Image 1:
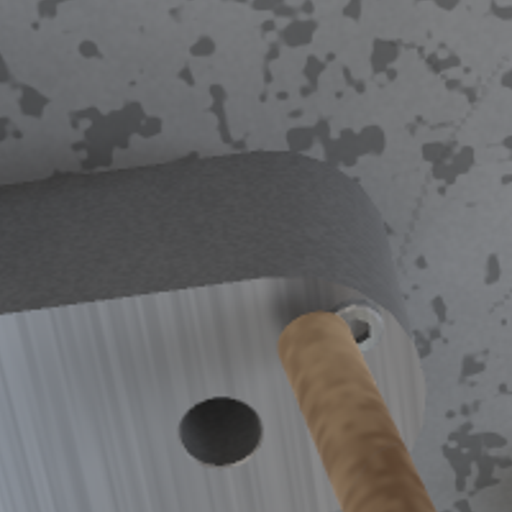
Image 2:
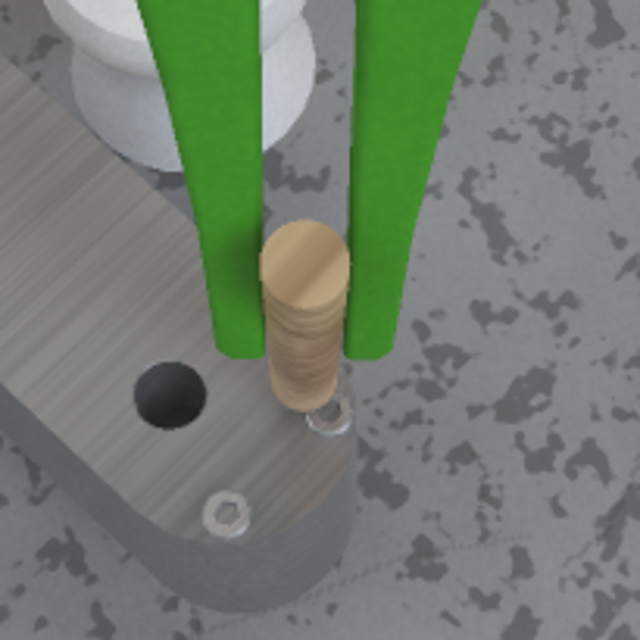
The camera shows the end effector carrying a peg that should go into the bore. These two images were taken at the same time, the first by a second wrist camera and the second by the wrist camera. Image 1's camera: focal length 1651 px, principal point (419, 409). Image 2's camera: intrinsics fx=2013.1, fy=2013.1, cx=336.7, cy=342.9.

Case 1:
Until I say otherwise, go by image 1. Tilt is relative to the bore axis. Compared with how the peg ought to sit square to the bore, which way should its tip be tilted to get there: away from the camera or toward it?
Away from the camera
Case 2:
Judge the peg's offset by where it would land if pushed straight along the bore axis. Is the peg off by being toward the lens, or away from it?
Toward the lens, 9.8 mm.
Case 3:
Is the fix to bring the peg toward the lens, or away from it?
Away from the lens, 9.8 mm.
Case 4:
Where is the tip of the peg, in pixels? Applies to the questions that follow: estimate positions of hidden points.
(314, 343)
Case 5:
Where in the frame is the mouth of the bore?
(220, 433)
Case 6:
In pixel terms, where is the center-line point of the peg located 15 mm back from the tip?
(363, 454)
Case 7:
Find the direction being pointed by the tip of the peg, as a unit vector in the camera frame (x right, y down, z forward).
[-0.30, -0.60, 0.74]
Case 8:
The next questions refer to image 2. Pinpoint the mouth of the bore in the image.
(170, 394)
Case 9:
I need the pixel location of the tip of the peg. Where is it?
(303, 378)
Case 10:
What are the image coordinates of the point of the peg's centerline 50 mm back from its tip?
(305, 272)
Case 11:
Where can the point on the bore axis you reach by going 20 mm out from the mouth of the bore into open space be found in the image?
(150, 315)
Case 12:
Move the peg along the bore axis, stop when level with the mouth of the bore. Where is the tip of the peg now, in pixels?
(304, 389)
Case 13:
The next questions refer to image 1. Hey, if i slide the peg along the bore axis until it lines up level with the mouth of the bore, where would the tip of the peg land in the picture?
(311, 326)
